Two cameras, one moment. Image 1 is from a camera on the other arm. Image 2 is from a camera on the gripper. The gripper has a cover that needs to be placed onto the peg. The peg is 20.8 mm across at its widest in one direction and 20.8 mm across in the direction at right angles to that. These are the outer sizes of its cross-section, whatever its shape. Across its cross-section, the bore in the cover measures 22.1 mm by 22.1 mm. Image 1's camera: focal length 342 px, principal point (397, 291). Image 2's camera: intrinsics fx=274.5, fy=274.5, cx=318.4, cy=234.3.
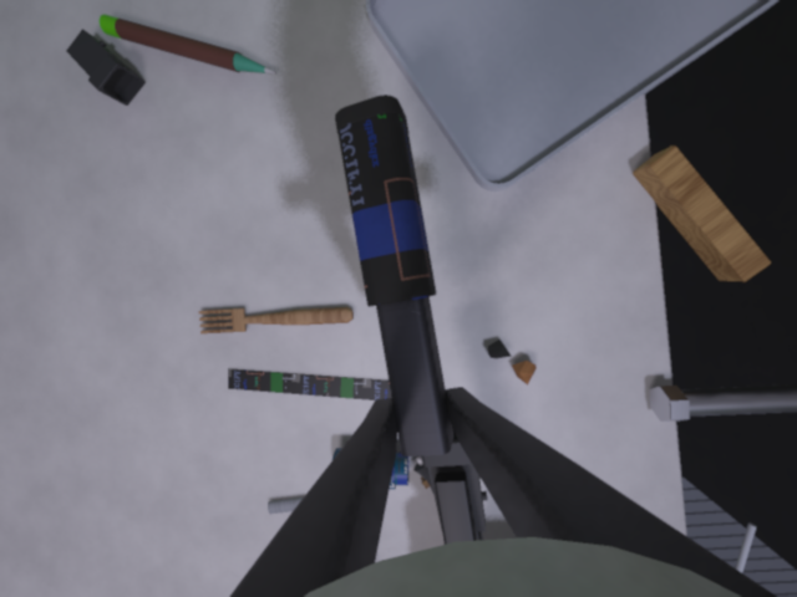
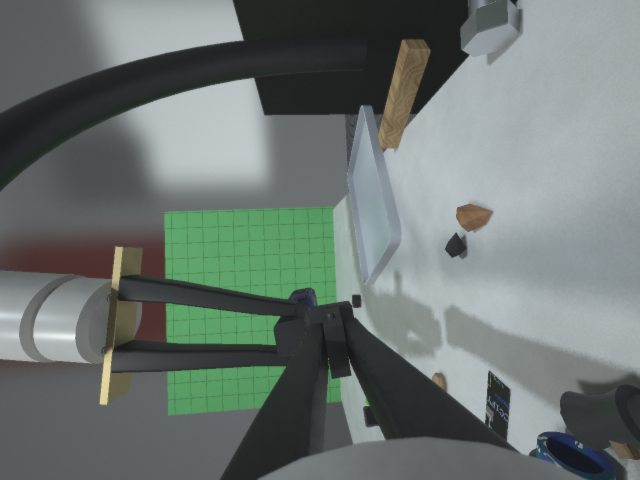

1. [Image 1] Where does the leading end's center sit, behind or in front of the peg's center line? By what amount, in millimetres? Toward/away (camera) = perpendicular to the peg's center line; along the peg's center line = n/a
Behind, 24.8 mm

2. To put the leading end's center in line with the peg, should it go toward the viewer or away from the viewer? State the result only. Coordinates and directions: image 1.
Toward

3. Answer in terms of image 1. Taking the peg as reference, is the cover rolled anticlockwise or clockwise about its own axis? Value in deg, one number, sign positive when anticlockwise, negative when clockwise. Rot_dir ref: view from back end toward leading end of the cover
-2

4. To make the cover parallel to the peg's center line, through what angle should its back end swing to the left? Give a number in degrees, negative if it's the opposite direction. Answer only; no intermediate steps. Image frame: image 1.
0
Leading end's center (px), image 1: (447, 431)
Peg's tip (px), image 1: (428, 443)
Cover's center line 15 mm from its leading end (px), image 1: (452, 461)
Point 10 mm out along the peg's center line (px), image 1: (432, 467)
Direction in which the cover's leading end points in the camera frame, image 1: [-0.17, -0.99, 0.02]
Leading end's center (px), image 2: (332, 324)
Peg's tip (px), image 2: (291, 337)
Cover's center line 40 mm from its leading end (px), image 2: (336, 346)
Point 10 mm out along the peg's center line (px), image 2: (290, 342)
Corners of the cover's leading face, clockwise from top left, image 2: (308, 307), (349, 300), (356, 342), (314, 349)
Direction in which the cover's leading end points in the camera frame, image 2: [0.00, 0.08, 1.00]
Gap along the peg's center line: 6.2 mm
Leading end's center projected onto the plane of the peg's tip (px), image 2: (331, 322)
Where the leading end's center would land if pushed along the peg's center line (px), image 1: (445, 419)

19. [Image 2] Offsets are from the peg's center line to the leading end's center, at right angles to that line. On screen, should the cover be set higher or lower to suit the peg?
lower
